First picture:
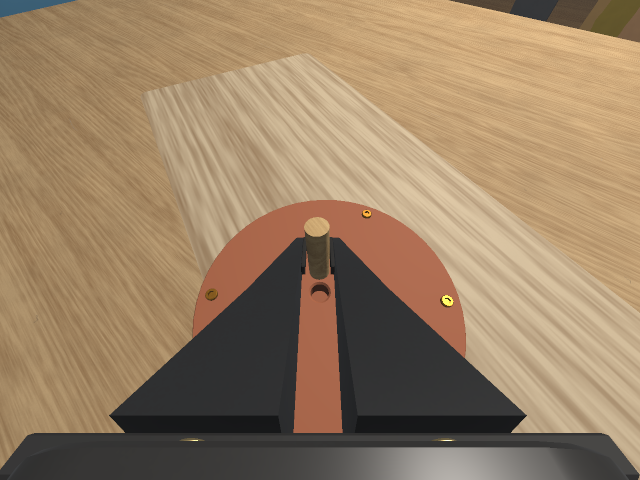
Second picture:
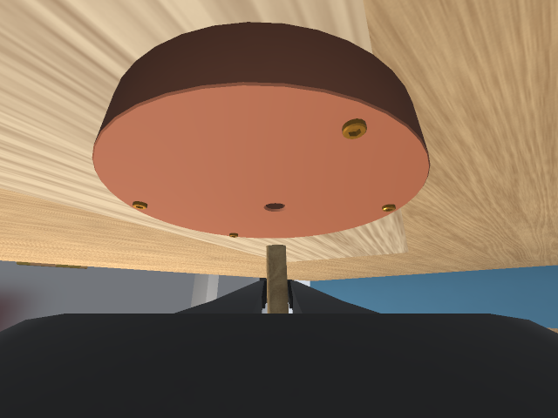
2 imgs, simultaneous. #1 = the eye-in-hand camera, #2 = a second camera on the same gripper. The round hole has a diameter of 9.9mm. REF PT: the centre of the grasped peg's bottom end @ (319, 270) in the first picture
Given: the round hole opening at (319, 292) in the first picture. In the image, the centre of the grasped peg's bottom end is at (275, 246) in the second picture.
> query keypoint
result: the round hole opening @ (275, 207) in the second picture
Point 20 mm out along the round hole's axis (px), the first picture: (319, 276)
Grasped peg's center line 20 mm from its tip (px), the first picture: (317, 246)
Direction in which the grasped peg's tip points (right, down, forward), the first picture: [0.03, 0.62, 0.78]
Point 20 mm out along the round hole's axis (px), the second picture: (275, 246)
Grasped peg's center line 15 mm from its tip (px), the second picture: (276, 278)
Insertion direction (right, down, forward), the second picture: [0.00, -0.92, 0.39]
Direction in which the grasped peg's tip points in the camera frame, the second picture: [-0.03, -0.95, 0.32]
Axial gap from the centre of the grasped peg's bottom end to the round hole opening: 19.0 mm
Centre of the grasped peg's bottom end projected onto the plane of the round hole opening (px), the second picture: (276, 209)
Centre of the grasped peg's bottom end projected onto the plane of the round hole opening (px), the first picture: (319, 286)
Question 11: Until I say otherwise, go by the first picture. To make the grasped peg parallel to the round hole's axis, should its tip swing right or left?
Left
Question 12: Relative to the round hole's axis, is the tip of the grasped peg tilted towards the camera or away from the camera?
Towards
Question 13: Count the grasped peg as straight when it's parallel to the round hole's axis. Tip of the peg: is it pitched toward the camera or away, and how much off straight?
Toward, 4°
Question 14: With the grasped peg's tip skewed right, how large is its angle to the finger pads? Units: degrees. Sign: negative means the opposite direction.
2
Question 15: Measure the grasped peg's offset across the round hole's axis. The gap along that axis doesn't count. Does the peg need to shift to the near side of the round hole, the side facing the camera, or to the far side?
near
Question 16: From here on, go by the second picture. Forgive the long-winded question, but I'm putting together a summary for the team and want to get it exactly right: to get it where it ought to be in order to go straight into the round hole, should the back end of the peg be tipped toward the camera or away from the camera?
Toward
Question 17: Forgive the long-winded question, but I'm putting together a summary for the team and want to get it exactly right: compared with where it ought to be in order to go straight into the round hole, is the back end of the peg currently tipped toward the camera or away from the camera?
Away
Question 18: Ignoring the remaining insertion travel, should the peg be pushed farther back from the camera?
No.
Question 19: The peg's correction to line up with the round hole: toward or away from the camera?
Toward
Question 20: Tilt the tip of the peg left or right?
Right
